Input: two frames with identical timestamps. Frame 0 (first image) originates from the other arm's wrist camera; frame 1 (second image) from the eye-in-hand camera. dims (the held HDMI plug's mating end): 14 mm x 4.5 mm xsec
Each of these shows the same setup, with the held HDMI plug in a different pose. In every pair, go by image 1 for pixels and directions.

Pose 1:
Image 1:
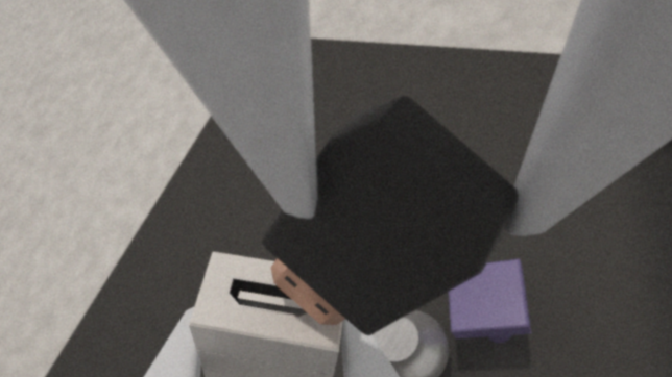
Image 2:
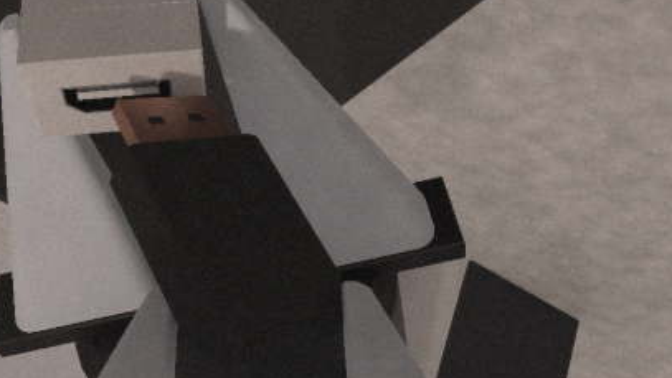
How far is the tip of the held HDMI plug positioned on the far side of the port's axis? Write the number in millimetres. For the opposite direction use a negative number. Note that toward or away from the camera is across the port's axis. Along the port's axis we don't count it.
-0.8

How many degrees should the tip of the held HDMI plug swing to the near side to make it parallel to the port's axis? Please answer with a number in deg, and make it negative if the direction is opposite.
9

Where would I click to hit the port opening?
(271, 297)

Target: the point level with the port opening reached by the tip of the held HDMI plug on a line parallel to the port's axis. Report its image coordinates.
(303, 302)

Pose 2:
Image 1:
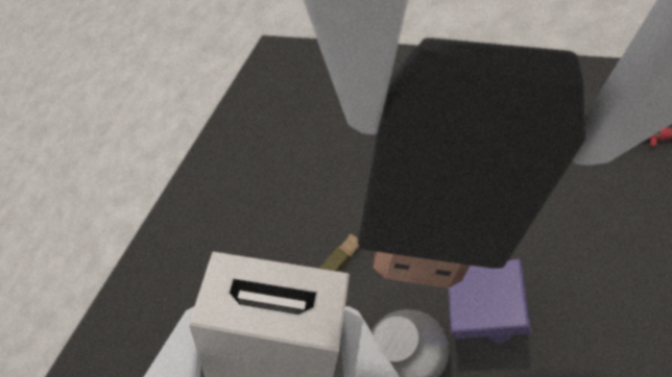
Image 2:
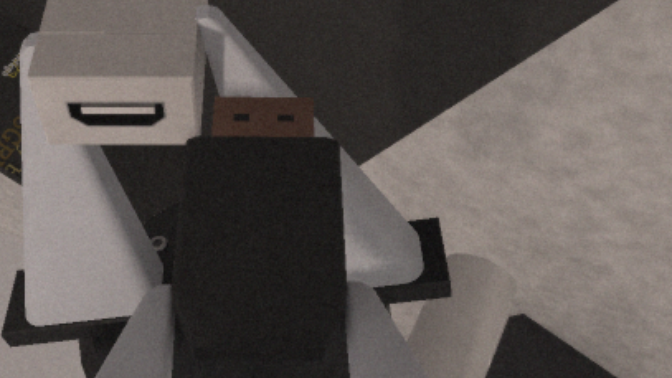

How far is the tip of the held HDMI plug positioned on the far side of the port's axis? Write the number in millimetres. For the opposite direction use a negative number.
7.4

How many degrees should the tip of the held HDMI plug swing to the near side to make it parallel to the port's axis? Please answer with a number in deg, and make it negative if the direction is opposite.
1

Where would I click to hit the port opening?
(271, 297)

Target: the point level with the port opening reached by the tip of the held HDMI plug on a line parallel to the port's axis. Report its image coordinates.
(410, 287)

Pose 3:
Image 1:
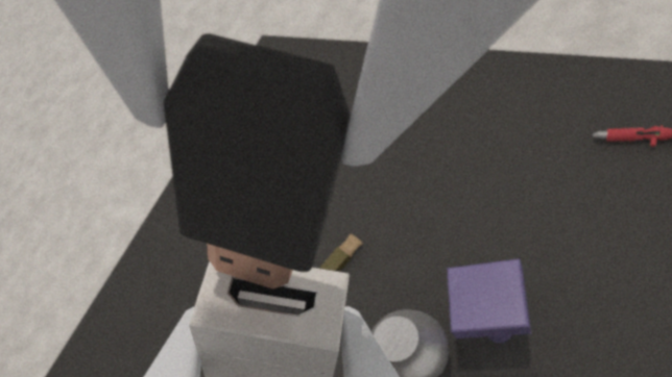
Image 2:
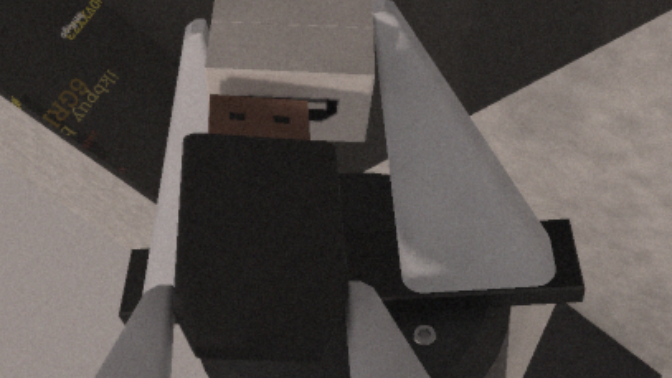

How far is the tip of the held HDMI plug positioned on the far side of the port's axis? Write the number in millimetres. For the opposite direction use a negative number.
4.0

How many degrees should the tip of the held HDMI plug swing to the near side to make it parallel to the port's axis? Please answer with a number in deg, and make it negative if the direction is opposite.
-1

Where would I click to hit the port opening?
(271, 297)

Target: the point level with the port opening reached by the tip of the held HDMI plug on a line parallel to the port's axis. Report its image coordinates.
(249, 278)

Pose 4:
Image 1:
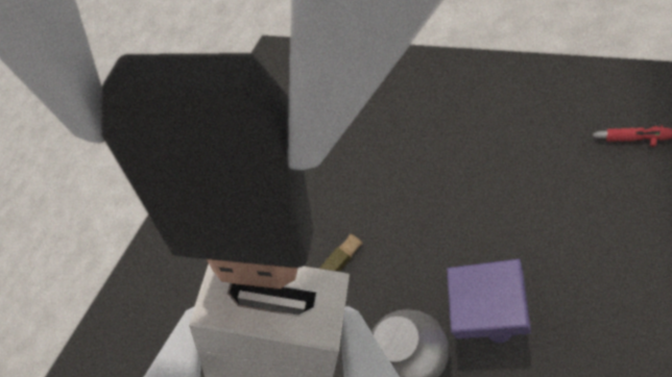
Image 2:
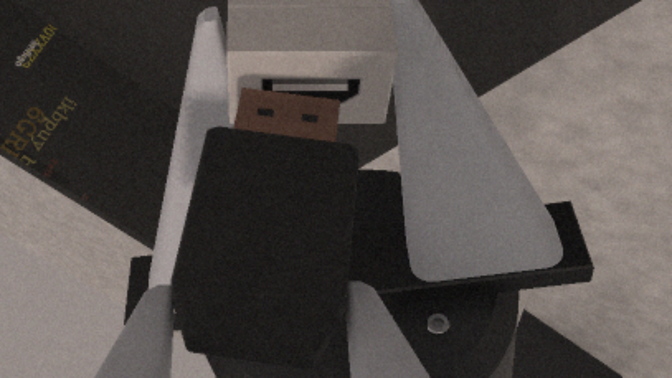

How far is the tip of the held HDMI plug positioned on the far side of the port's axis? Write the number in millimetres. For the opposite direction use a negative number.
2.2

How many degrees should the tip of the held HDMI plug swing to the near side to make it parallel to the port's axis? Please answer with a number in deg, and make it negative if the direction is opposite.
0

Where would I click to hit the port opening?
(271, 297)

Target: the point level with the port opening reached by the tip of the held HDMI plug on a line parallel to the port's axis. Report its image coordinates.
(255, 286)
